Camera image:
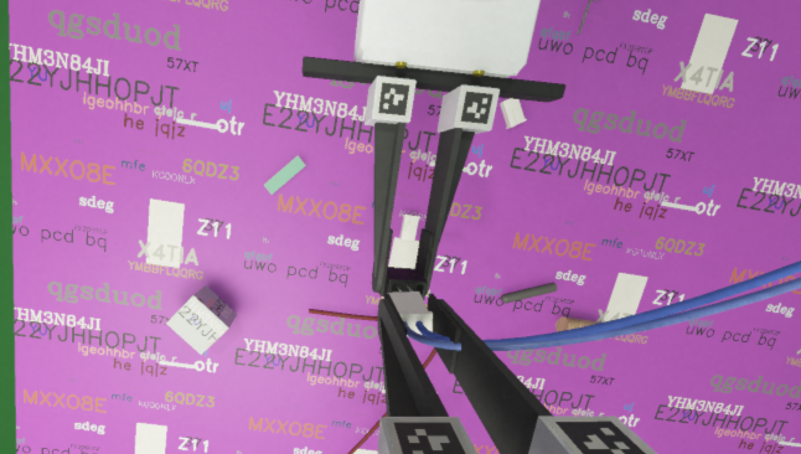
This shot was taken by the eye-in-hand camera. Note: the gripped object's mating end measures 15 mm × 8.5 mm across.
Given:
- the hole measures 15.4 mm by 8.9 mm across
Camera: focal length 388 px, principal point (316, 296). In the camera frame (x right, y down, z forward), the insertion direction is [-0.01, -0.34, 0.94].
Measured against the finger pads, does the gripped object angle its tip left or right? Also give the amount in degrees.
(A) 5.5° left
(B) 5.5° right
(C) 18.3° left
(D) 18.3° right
B
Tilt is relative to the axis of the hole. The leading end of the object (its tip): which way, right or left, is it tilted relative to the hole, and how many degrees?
Right, 5.6°
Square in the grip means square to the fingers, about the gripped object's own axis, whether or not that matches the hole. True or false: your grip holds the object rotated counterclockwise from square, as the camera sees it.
True
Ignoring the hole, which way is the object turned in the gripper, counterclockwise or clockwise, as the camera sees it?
It's turned counterclockwise in the gripper.
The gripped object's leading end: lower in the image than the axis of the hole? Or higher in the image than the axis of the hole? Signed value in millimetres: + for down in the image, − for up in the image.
+1
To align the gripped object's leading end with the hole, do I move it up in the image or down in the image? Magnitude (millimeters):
Up, 1 mm
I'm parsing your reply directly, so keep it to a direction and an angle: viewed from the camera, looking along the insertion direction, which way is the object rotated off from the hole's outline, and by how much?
counterclockwise 8.5°
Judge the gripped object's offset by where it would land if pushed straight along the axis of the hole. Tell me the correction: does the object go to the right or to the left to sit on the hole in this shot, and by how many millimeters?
To the right, 4 millimeters
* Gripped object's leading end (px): (403, 300)
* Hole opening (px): (407, 292)
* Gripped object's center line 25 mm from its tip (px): (410, 322)
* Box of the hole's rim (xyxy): [390, 282, 424, 302]
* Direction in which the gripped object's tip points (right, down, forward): [0.08, -0.36, 0.93]
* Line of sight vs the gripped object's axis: 22.8°
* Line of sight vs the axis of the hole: 23.9°
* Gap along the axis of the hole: 9 mm
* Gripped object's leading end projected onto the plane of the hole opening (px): (398, 293)
